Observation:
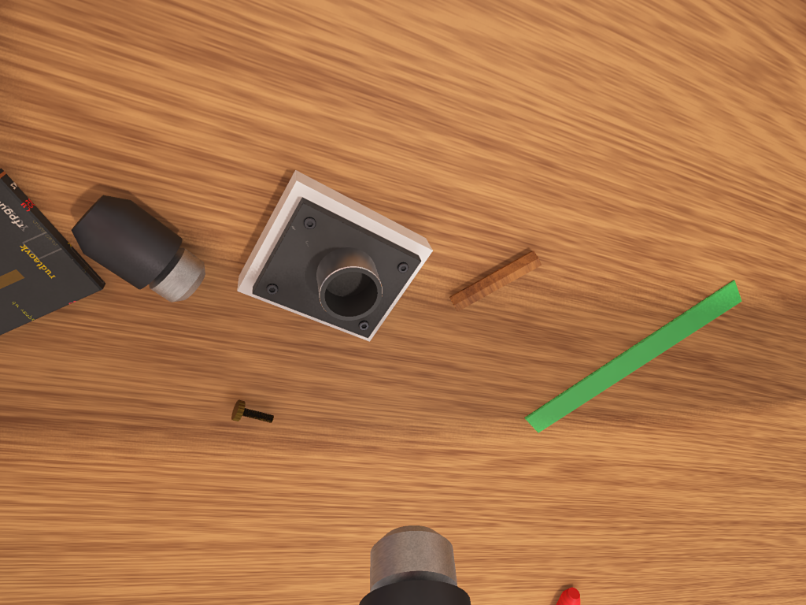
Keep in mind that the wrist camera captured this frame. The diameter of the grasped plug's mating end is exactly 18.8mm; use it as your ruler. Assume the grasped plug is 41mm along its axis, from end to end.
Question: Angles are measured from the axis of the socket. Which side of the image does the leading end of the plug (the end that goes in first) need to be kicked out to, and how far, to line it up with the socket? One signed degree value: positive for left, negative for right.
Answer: 10°
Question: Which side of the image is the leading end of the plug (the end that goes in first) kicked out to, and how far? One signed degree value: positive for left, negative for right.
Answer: -10°
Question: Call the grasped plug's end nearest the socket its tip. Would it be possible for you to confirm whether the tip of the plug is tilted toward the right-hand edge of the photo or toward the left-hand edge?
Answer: It is tilted toward the right-hand edge.
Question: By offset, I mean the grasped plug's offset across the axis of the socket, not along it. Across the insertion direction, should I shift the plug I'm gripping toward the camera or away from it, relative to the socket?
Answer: I should shift it toward the camera.
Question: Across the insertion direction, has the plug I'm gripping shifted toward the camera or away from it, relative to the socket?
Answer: It has shifted away from the camera.
